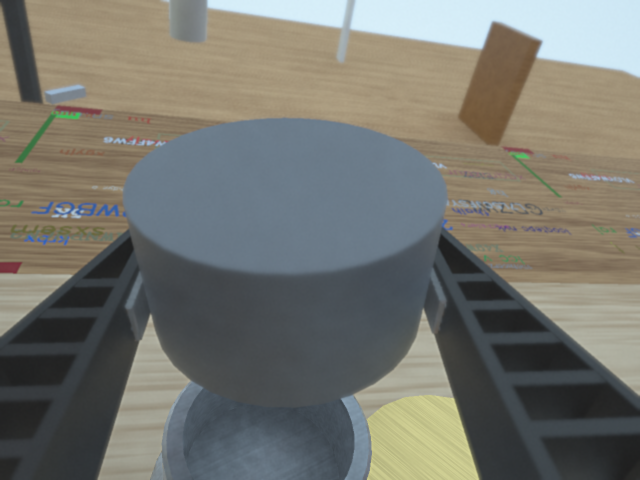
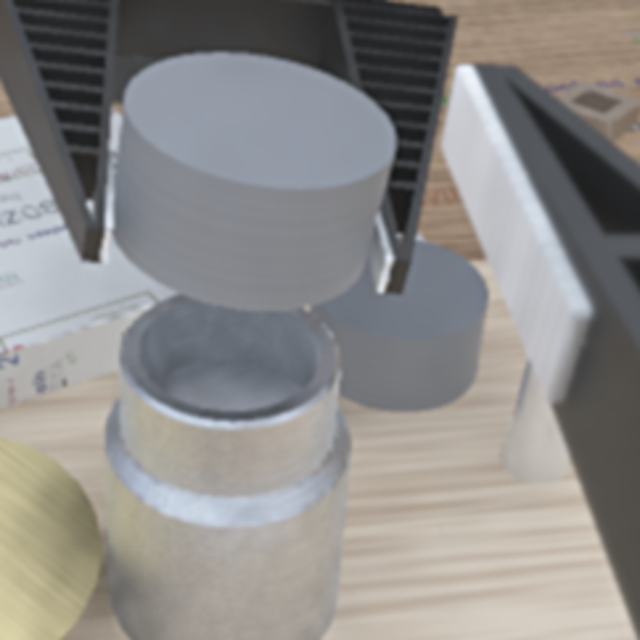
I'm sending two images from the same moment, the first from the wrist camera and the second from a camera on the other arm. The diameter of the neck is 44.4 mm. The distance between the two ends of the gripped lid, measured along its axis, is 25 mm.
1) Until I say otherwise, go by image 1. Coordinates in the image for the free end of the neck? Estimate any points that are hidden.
(271,429)

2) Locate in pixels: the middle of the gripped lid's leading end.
(289,294)

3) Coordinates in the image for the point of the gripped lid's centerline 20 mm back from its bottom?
(289,201)

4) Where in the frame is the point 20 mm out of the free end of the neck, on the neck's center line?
(282,369)

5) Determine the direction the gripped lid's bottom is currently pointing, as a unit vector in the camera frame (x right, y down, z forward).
[-0.03, 0.81, 0.58]

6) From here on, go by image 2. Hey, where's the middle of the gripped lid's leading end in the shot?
(237,231)

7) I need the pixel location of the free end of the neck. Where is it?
(229,349)

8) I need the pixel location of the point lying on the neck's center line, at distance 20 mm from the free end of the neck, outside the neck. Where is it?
(231,268)

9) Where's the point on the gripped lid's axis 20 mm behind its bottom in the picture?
(255,138)

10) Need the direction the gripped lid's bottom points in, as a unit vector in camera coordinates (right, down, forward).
[-0.13, 0.86, 0.50]

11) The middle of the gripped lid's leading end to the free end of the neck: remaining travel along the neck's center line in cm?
3.29 cm

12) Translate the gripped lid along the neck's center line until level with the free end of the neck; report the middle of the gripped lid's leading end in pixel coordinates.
(232,370)

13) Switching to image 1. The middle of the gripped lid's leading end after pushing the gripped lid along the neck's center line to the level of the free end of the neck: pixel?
(270,402)

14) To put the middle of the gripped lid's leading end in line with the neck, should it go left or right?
right

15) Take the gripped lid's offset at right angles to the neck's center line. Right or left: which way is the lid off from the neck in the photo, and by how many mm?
Left, 1.2 mm

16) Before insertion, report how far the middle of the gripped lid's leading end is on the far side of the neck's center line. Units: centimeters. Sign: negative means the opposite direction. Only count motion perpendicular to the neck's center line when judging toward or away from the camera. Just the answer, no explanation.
0.65

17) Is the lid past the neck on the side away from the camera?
Yes

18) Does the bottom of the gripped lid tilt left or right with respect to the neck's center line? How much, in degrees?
right, 8°

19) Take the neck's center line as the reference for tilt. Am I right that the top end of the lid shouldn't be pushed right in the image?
No
